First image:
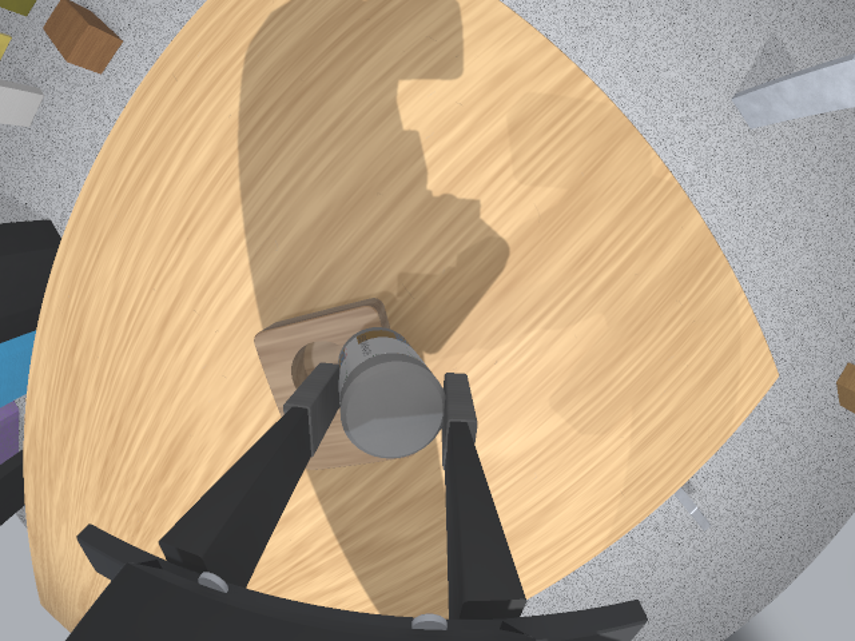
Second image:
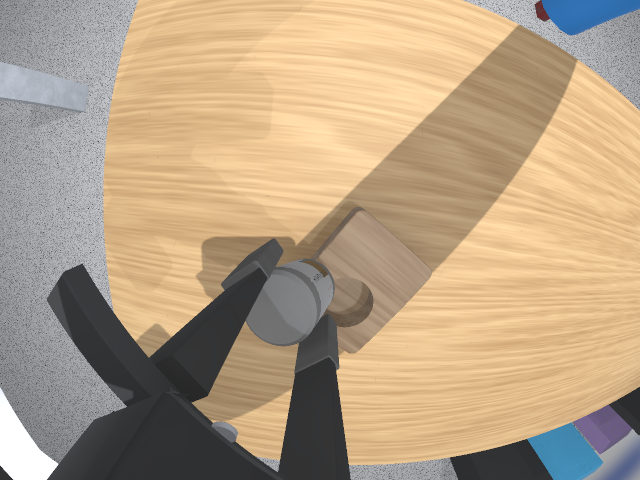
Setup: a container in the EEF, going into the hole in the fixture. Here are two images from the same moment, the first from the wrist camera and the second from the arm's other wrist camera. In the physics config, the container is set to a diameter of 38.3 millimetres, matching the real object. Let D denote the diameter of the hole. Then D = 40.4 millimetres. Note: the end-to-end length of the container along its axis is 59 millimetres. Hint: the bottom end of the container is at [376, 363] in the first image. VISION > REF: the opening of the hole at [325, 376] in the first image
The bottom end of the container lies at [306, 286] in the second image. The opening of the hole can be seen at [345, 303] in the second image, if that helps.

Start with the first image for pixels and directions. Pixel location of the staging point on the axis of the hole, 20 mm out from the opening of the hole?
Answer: [314, 391]

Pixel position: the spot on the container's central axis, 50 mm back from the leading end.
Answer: [391, 404]

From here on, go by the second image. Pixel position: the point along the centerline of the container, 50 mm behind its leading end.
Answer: [282, 305]

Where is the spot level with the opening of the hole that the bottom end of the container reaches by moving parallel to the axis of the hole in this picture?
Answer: [307, 281]

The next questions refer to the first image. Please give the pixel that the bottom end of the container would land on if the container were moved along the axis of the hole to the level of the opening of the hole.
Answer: [379, 357]

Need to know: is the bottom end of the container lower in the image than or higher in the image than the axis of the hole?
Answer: Higher

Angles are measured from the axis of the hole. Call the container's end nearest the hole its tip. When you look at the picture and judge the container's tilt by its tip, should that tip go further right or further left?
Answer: The tip should go further right.

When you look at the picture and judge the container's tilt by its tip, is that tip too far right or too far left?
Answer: The tip is too far left.

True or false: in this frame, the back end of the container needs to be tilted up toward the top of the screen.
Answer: False

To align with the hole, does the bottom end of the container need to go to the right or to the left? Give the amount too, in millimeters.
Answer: Left, 30.2 mm

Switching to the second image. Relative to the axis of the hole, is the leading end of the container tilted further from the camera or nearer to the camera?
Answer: Further

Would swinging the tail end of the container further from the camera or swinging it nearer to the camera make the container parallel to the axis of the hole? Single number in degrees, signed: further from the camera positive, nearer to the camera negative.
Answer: +11
